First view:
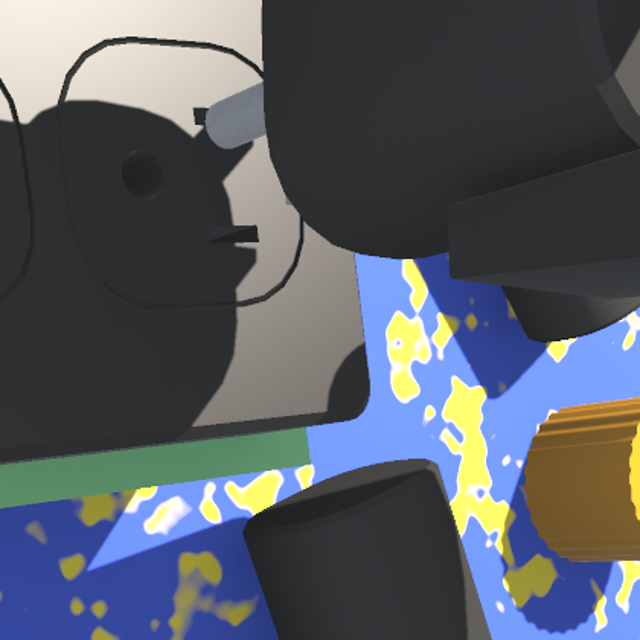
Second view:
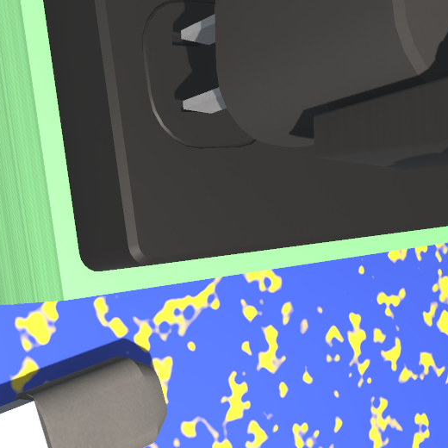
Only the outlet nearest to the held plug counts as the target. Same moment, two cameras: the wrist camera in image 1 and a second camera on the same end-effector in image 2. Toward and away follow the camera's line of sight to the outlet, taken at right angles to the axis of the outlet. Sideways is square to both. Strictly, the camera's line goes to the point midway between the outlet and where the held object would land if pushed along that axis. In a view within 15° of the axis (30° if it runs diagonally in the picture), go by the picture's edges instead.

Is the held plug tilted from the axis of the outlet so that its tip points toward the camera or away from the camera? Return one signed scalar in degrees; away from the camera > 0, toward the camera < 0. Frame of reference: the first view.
0
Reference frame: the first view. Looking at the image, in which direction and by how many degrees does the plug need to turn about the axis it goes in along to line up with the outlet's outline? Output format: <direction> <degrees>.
counterclockwise 7
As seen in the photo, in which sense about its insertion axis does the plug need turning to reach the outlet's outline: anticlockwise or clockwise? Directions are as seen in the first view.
anticlockwise
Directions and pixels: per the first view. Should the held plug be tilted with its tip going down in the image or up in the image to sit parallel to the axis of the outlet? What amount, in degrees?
0 degrees
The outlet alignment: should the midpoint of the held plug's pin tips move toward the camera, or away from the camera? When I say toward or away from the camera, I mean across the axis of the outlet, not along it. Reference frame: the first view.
Toward
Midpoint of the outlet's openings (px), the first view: [188, 175]
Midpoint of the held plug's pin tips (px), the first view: [266, 135]
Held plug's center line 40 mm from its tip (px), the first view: [552, 20]
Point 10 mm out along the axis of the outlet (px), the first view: [243, 153]
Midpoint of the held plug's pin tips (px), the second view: [217, 77]
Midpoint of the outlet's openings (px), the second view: [211, 74]
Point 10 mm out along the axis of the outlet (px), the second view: [242, 62]
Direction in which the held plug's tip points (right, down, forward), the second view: [-0.61, 0.00, 0.79]
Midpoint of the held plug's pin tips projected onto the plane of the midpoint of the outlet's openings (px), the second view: [192, 87]
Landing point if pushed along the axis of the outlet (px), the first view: [222, 153]
